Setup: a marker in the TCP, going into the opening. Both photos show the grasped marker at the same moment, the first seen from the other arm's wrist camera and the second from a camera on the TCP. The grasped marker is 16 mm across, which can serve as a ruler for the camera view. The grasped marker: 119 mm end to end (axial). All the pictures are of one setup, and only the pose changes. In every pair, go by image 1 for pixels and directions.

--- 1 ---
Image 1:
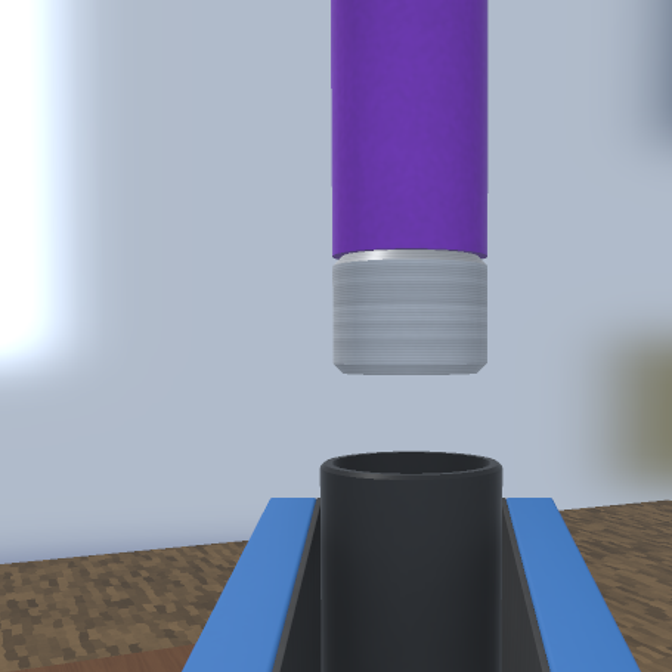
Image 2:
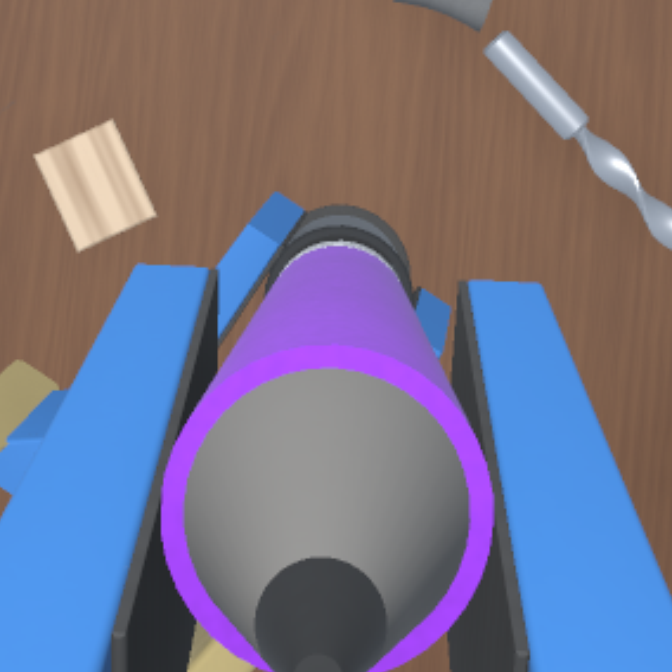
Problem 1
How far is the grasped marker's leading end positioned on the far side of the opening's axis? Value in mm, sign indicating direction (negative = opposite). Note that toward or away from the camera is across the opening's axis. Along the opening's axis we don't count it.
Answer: 0
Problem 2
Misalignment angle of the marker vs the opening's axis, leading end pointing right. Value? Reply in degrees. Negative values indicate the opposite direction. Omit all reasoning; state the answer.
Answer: 0
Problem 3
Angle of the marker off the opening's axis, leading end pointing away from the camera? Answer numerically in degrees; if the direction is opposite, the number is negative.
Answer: 0
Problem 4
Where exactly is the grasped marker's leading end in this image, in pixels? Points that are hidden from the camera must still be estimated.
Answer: [410, 373]
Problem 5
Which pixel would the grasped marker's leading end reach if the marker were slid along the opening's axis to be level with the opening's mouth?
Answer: [410, 461]

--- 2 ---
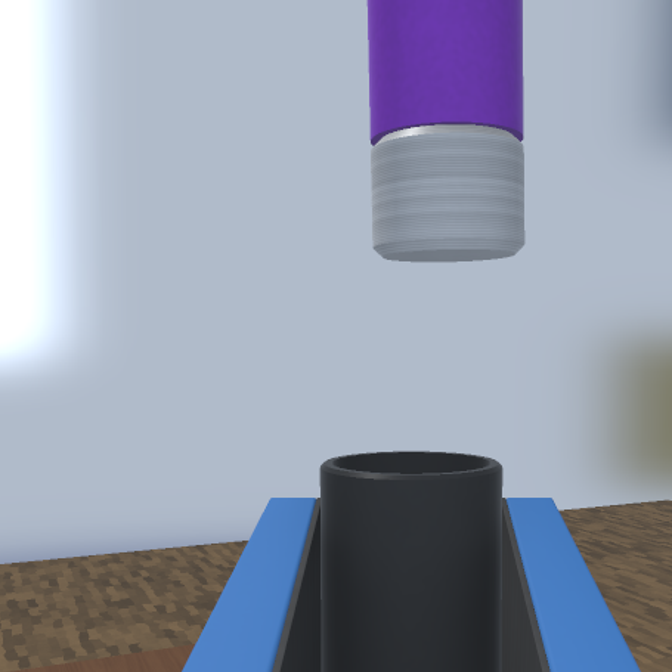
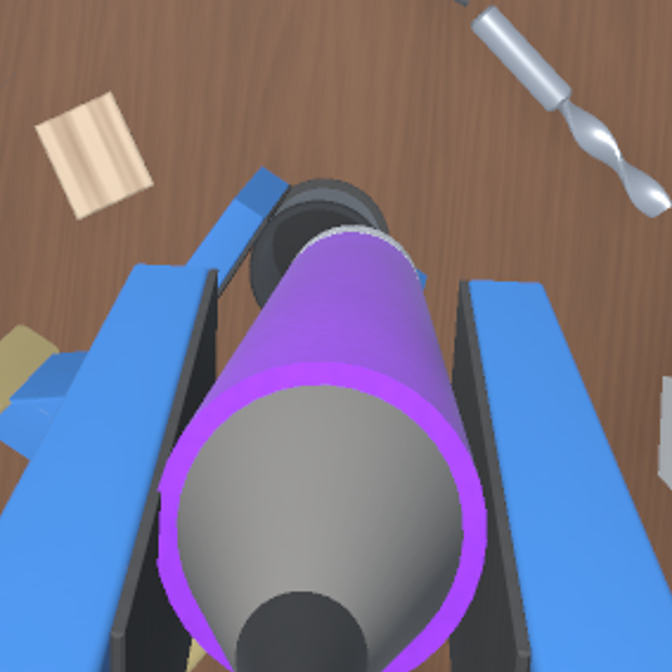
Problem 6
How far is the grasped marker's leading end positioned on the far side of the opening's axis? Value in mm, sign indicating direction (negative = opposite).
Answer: 2
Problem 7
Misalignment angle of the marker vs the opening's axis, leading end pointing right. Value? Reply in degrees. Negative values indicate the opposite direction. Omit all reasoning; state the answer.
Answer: 1
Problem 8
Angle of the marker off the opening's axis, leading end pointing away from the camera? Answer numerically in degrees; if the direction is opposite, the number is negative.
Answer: 1
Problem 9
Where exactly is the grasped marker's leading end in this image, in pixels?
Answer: [448, 256]
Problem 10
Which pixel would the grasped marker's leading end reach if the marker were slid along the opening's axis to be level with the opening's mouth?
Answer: [448, 459]

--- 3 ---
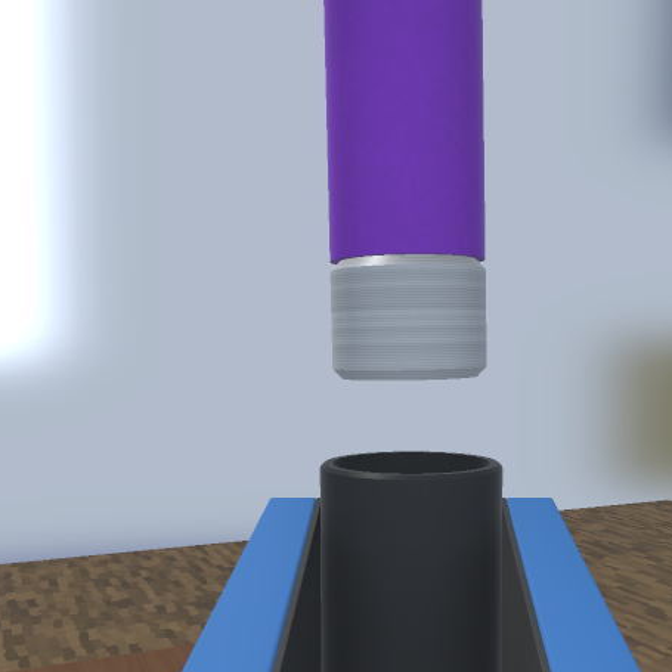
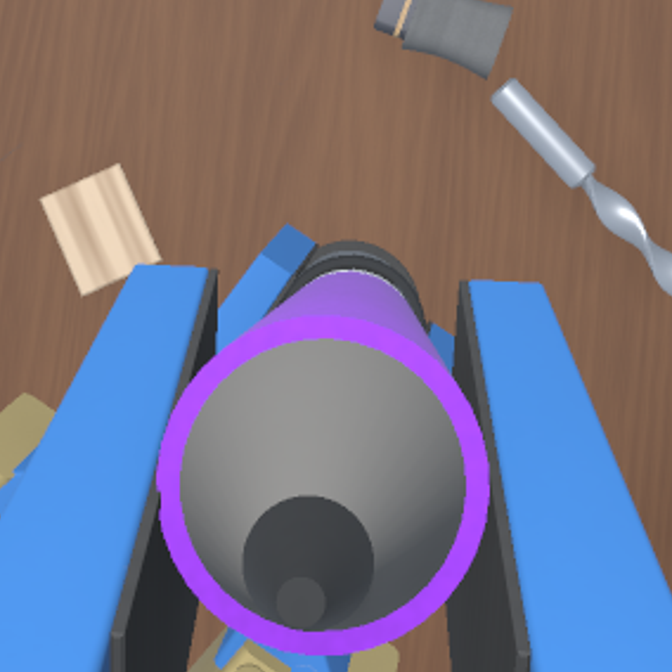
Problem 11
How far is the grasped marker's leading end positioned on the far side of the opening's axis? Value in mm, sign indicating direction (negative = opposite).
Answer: 0
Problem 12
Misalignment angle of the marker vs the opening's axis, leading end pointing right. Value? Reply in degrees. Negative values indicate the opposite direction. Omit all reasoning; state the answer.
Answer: 1
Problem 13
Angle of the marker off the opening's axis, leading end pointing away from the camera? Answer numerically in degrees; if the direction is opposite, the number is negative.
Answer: 0
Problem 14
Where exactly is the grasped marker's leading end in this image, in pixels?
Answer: [409, 377]
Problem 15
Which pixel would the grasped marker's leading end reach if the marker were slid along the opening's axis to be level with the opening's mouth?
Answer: [409, 462]
